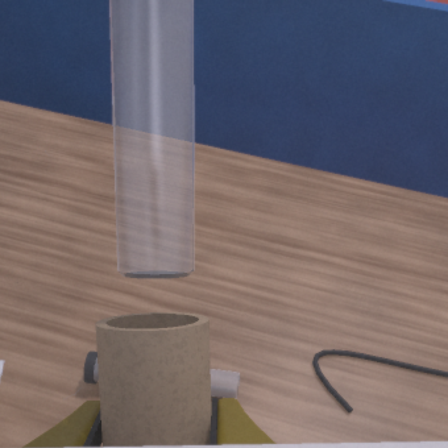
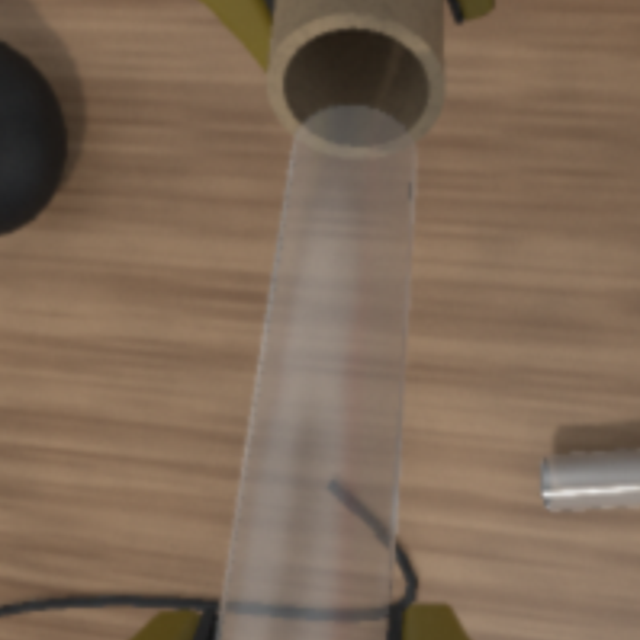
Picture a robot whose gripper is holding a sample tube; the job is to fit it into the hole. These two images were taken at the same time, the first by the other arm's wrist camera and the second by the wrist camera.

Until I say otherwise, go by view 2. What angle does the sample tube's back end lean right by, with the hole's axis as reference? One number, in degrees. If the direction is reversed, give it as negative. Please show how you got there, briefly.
Tip at (355, 151)
50 mm back along its center line: (324, 448)
If it were straight, that would be at (342, 455)
The difference has a component of 19.0 px left
At about 9.41 px/mm, that's 19.0 / 9.41 = 2.0 mm
Its back end leans asin(2.0 / 50) = 2° that way, so its tip points right
=> -2
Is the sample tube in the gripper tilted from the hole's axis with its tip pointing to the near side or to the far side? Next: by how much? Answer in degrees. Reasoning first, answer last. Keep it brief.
If it were straight, the sample tube would be seen about 40° from end-on
It's seen about 39° from end-on
Its back end leans 40 - 39 = 1° to the near side, so its tip points to the far side
=> Far side, 1°
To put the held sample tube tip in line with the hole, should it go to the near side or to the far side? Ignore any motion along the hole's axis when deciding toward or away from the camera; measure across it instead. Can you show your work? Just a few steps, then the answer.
View 2: tip at (355, 151), hole at (356, 90)
View 1: tip at (156, 274), hole at (152, 320)
Let g be the gap along the axis, d the offset away from view 2's camera, and s the offset to the right in view 2
s ≈ 0.3 mm
In view 2 it looks 7.9 mm out along the axis: 0.61 g + 0.79 d = 7.9
In view 1 it looks 9.8 mm out along the axis: 0.99 g + 0.14 d + 0.08 s = 9.8
Solving: g = 9.5 mm, d = 2.7 mm
=> Near side
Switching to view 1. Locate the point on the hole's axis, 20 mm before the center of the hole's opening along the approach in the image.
(149, 225)
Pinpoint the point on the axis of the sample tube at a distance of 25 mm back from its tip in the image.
(154, 153)
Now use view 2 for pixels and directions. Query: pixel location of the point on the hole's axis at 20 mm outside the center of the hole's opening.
(351, 189)
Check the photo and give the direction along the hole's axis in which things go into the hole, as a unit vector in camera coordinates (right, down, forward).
[-0.03, -0.78, 0.63]
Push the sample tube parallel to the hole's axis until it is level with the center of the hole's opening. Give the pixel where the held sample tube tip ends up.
(357, 105)
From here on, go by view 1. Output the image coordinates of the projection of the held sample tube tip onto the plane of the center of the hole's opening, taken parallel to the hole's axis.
(158, 318)
